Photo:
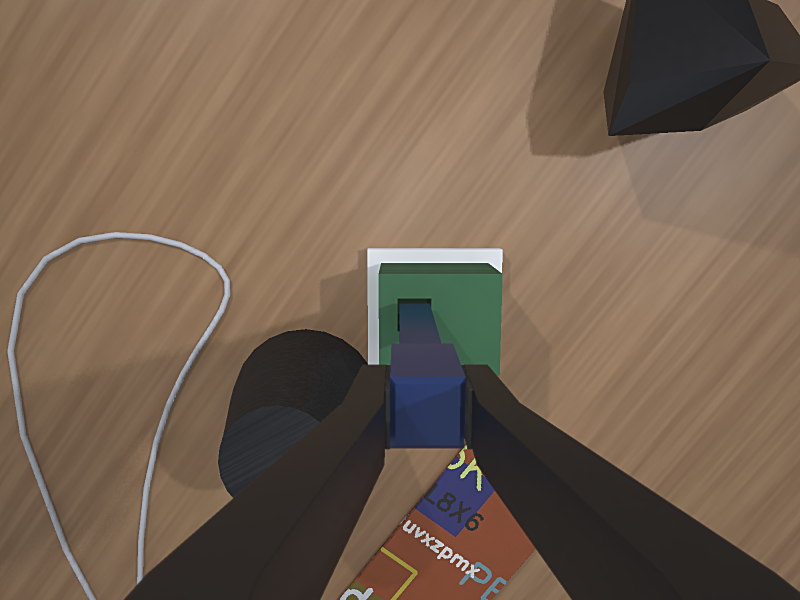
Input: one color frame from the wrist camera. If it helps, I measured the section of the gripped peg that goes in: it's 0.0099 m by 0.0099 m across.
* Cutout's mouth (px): [414, 315]
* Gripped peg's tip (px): [414, 318]
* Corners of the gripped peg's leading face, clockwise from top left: [399, 303], [429, 303], [429, 332], [399, 332]
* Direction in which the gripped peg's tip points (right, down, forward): [0.00, -0.17, 0.99]
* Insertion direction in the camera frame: [0.00, -0.17, 0.99]
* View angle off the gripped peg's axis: 11°
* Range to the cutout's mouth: 20.5 cm
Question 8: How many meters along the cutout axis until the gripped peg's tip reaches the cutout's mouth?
Unclear from nearly end-on: roughly 0.0000 to 0.0160 m. A side view would settle it.
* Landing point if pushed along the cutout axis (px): [414, 316]
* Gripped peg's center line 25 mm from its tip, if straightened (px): [416, 335]
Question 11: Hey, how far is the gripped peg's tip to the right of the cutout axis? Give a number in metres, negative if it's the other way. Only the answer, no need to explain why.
0.0000
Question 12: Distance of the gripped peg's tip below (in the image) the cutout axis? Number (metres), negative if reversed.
0.0004
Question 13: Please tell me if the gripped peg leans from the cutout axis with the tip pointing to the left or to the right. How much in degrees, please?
0°
